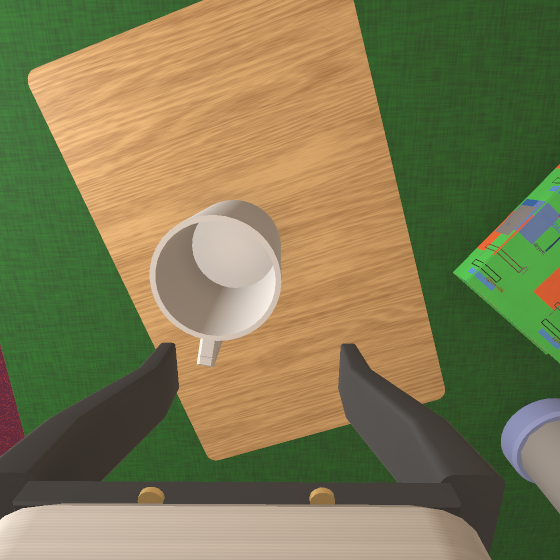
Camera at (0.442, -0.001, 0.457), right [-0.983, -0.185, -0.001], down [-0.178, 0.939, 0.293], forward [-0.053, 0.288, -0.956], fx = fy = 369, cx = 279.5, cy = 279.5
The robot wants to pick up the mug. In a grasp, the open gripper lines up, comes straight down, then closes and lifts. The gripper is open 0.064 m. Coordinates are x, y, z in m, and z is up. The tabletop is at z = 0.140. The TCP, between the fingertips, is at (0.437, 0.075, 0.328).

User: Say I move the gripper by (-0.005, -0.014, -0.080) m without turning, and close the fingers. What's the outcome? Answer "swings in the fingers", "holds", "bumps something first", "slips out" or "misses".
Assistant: misses

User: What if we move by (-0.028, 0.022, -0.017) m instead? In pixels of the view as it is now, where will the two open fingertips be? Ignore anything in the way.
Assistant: (241, 400) and (381, 401)

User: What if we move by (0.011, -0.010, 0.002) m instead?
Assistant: (150, 342) and (318, 342)

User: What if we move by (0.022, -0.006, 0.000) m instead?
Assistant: (121, 343) and (286, 343)

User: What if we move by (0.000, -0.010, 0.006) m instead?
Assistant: (174, 351) and (347, 352)

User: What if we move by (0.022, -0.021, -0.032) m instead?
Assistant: (153, 282) and (293, 283)

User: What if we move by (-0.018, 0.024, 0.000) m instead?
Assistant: (213, 424) and (367, 425)

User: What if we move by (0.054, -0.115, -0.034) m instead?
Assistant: (93, 37) and (259, 38)

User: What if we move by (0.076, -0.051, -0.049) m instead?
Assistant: (54, 191) and (190, 191)
